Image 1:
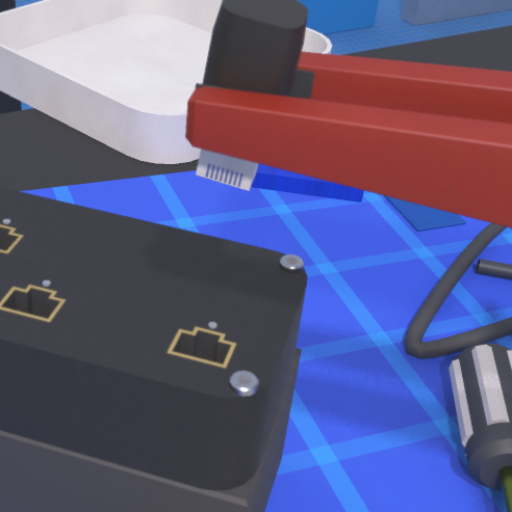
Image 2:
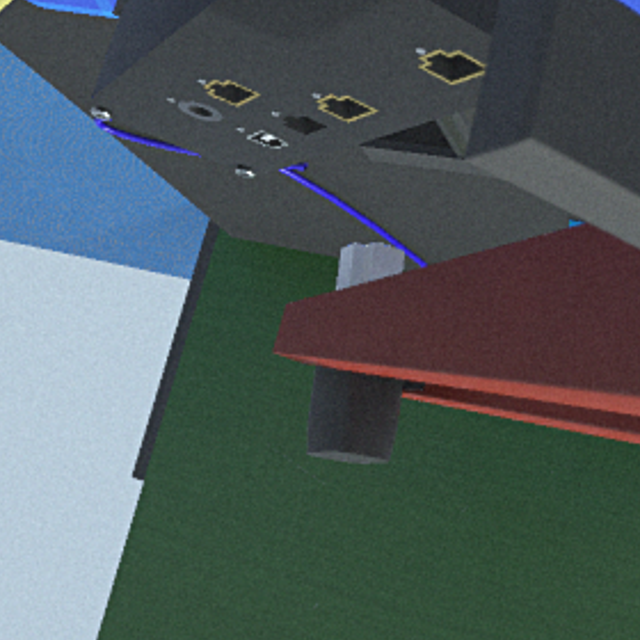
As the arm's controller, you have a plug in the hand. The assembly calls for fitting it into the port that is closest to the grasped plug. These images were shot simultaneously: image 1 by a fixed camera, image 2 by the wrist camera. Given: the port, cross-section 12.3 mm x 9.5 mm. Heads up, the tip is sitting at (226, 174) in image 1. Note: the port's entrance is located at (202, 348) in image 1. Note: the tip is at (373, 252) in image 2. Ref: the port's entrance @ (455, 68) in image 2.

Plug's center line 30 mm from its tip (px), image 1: (255, 48)
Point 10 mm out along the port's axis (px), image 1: (205, 314)
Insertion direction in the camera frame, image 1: [-0.07, 0.80, 0.60]
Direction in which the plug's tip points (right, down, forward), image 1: [-0.17, 0.71, 0.69]
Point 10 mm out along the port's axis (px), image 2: (444, 112)
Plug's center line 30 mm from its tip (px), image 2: (353, 411)
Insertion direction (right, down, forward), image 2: [0.29, -0.95, 0.11]
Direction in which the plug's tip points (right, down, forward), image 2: [0.16, -0.97, 0.20]
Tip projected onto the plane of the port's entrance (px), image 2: (425, 52)
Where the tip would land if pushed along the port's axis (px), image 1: (210, 328)
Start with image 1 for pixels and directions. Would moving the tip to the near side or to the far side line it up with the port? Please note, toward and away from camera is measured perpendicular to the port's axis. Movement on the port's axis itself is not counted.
Near side
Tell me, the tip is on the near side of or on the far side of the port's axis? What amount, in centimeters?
Far side, 0.73 cm
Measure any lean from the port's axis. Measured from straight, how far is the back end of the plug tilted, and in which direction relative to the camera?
7°, toward the camera
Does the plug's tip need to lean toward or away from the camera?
It needs to lean toward the camera.
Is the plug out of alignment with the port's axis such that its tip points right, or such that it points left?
Left
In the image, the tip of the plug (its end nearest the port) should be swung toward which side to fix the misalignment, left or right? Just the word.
right
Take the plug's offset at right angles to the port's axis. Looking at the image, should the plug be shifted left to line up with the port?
Yes
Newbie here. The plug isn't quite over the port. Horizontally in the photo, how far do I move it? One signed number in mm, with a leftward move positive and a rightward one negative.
+1.7 mm
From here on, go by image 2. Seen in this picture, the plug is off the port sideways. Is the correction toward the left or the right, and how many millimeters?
Toward the right, 6.6 mm
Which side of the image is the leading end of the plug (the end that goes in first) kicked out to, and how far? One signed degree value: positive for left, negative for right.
8°
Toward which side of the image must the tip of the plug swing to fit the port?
Right
